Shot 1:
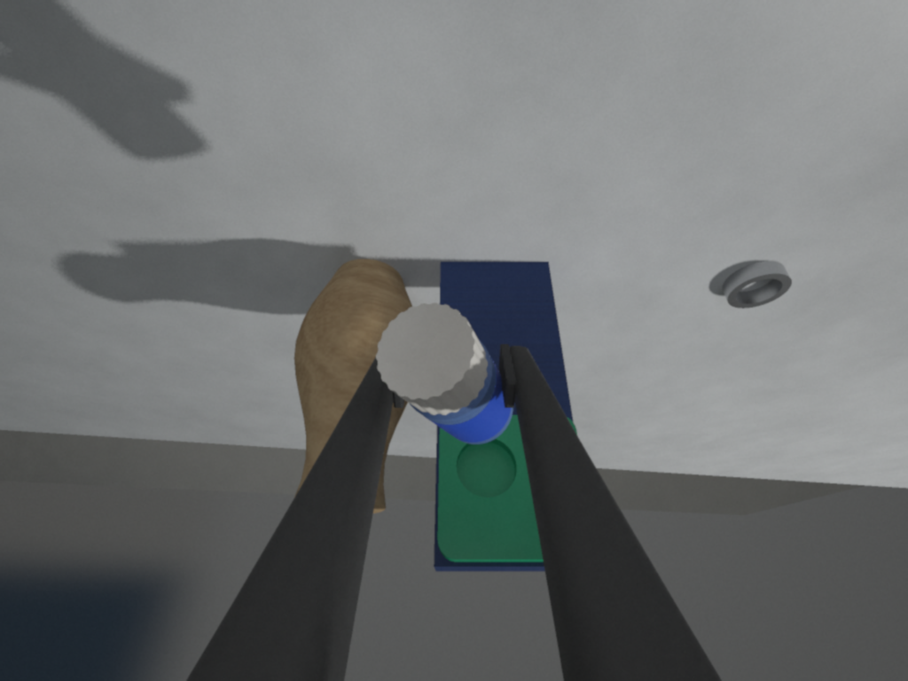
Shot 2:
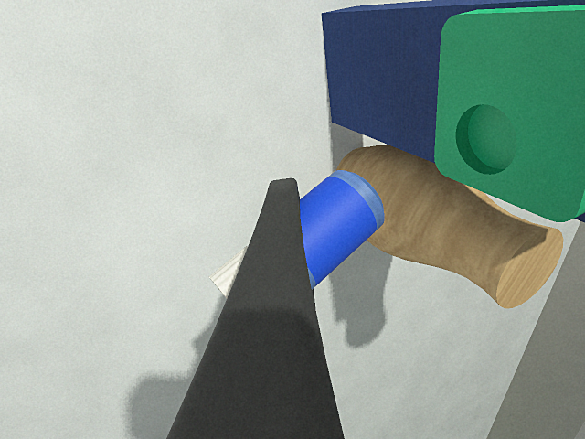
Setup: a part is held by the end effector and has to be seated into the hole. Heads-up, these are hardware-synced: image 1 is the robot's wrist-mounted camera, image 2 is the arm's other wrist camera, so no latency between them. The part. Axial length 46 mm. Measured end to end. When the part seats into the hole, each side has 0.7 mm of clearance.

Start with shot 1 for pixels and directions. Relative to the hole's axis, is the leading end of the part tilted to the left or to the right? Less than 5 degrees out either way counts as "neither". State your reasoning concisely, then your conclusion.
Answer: Leading end at (478, 408)
30 mm back along its center line: (448, 376)
If it were straight, that would be at (484, 354)
The difference has a component of 31.2 px to the left
At about 4.56 px/mm, that's 31.2 / 4.56 = 6.8 mm
Its rear end leans asin(6.8 / 30) = 13° that way, so its leading end points to the right
Final answer: Right
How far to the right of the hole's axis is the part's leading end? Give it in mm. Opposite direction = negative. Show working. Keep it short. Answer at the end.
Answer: Leading end at (478, 408), hole at (486, 466)
Gap along the axis ≈ 42.1 mm
Pushed straight in, it lands at (472, 455)
Its miss has a component of 15.6 px to the left
Scale that way ≈ 2.8 px/mm
Offset = 15.6 / 2.8 = 5.6 mm
Final answer: -5.6
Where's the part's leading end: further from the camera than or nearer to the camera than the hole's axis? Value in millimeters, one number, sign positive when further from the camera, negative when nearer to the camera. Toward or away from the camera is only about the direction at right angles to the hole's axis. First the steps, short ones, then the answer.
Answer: Shot 1: leading end at (478, 408), hole at (486, 466)
Shot 2: leading end at (361, 195), hole at (483, 140)
Let g be the gap along the axis, d the offset away from shot 1's camera, and s the offset to the right in shot 1
s ≈ -5.6 mm
In shot 1 it looks 14.3 mm out along the axis: 0.28 g + 0.96 d + 0.06 s = 14.3
In shot 2 it looks 33.1 mm out along the axis: 0.68 g + 0.53 d - 0.5 s = 33.1
Solving: g = 42.3 mm, d = 2.9 mm
Final answer: 2.9
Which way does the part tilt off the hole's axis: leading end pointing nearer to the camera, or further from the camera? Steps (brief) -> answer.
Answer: Leading end at (478, 408)
30 mm back along its center line: (448, 376)
If it were straight, that would be at (484, 354)
The difference has a component of 24.1 px nearer to the camera
At about 4.02 px/mm, that's 24.1 / 4.02 = 6.0 mm
Its rear end leans asin(6.0 / 30) = 12° that way, so its leading end points further from the camera
Final answer: Further
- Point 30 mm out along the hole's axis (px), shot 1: (492, 437)
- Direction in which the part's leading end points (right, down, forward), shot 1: [0.26, 0.38, 0.89]
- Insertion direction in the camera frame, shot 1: [0.00, 0.53, 0.85]
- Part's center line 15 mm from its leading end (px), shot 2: (323, 228)
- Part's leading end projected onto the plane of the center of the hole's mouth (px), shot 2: (471, 152)
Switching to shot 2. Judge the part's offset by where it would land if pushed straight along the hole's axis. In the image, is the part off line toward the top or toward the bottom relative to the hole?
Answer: Toward the bottom
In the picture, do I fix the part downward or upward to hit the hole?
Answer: Fix it upward in the picture.
